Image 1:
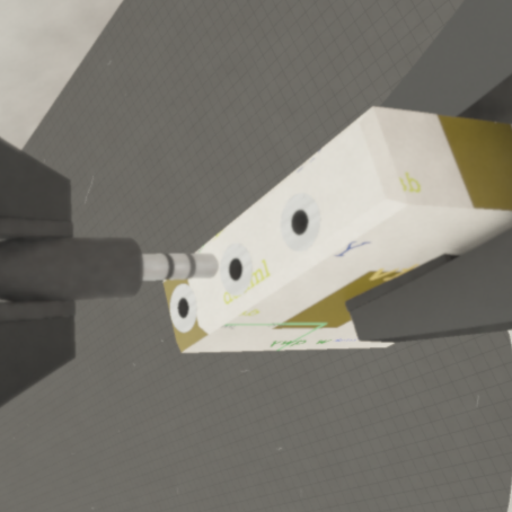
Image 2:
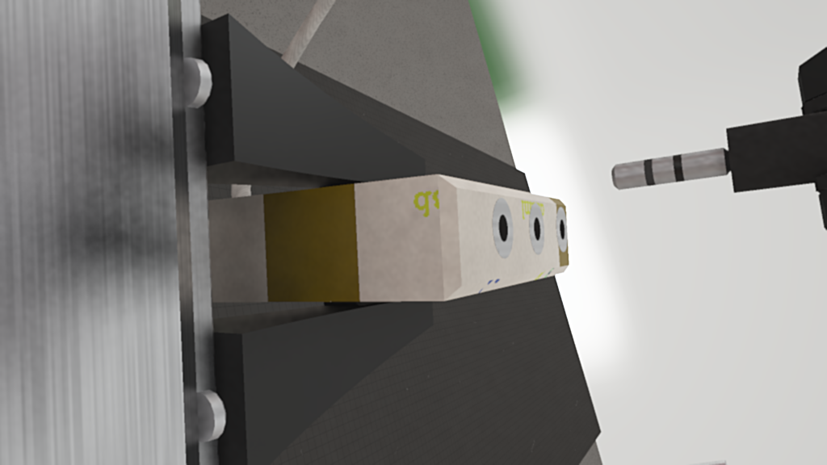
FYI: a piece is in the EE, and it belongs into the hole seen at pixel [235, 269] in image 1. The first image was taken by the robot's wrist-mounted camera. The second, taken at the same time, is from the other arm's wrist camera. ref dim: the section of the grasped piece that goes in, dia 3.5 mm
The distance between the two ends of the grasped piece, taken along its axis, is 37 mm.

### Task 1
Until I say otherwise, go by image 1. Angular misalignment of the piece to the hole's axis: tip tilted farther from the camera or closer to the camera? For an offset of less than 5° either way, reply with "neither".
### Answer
neither

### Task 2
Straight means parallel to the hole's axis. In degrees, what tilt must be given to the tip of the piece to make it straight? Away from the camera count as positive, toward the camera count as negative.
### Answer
-2°

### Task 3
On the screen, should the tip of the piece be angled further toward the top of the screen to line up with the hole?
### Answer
No

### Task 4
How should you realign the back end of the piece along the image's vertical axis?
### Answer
Tilt it up

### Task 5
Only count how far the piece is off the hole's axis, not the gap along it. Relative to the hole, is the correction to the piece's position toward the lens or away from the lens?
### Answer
Away from the lens

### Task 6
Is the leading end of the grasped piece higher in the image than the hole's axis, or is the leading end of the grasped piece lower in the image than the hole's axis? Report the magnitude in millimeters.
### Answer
0 mm

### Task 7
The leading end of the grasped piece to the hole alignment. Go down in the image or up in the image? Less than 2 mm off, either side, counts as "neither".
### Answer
neither

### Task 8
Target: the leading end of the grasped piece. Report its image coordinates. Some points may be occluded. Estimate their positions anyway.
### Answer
(213, 265)

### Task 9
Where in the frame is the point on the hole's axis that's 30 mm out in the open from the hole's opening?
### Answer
(69, 265)

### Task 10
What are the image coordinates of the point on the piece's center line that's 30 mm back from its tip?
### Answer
(17, 270)

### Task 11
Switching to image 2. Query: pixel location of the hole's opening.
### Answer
(536, 228)

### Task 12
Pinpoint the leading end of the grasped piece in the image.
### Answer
(613, 177)

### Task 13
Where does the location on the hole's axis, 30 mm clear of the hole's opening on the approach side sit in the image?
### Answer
(742, 216)

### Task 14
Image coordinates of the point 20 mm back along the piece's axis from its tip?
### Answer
(786, 152)

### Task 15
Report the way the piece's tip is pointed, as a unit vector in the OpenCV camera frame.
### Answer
[-0.87, 0.11, 0.48]

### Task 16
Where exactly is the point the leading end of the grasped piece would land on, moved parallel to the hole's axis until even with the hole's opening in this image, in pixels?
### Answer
(507, 187)

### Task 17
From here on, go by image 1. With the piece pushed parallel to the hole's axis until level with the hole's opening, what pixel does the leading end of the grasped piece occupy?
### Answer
(298, 267)

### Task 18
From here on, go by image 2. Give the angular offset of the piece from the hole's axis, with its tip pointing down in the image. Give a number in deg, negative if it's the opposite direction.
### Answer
3

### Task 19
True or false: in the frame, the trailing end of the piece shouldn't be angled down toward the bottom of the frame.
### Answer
False
